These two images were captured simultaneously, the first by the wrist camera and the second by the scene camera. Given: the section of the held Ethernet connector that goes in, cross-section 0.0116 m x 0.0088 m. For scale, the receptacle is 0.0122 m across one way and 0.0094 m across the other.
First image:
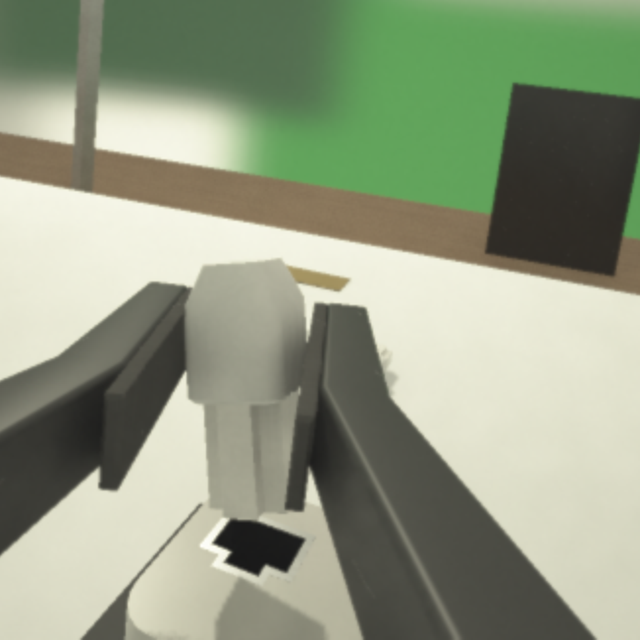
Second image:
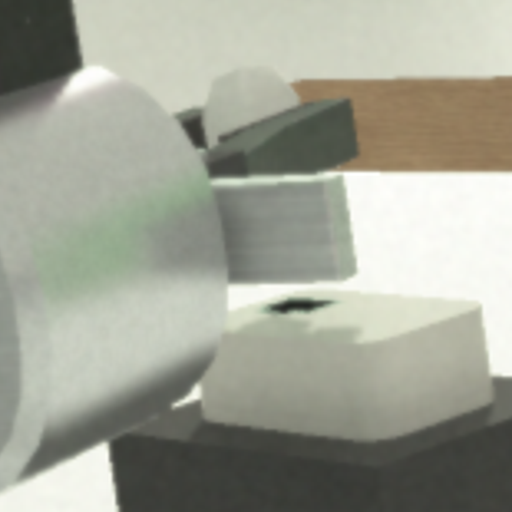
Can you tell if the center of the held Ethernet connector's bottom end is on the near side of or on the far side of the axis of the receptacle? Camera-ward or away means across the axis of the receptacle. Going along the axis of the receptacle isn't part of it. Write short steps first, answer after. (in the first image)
The first image: bottom at [258, 501], receptacle at [259, 541]
The second image: bottom at [279, 257], receptacle at [300, 305]
Let g be the gap along the axis, d the offset away from the first image's camera, and s the offset to the right in the first image
s ≈ -0.7 mm
In the first image it looks 4.8 mm out along the axis: 0.76 g + 0.65 d = 4.8
In the second image it looks 8.7 mm out along the axis: 0.98 g + 0.17 d - 0.09 s = 8.7
Solving: g = 9.4 mm, d = -3.7 mm
So: Near side
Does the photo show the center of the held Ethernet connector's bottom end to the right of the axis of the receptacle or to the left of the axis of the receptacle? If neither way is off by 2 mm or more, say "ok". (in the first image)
ok
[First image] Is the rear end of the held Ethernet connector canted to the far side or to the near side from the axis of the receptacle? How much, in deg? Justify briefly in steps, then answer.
If it were straight, the held Ethernet connector would be seen about 52° from end-on
It's seen about 67° from end-on
Its rear end leans 67 - 52 = 15° to the far side, so its bottom points to the near side
So: 15 degrees to the far side
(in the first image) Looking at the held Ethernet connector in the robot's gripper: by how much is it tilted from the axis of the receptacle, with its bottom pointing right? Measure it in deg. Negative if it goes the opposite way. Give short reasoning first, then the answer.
Bottom at [258, 501]
30 mm back along its center line: [244, 284]
If it were straight, that would be at [281, 296]
The difference has a component of 40.1 px left
At about 7.31 px/mm, that's 40.1 / 7.31 = 5.5 mm
Its rear end leans asin(5.5 / 30) = 11° that way, so its bottom points right
So: 11
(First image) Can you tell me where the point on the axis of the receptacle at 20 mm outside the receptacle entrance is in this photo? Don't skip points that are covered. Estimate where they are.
[273, 417]
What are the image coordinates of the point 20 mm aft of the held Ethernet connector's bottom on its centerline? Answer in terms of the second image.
[257, 146]
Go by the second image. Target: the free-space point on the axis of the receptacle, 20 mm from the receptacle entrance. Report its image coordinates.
[283, 194]
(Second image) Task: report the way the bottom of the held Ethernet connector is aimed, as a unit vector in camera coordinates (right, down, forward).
[0.19, 0.96, -0.20]
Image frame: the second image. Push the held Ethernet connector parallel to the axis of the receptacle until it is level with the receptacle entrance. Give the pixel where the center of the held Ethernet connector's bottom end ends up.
[287, 310]
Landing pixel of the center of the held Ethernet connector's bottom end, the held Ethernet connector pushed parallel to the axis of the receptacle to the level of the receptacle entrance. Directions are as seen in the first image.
[251, 560]
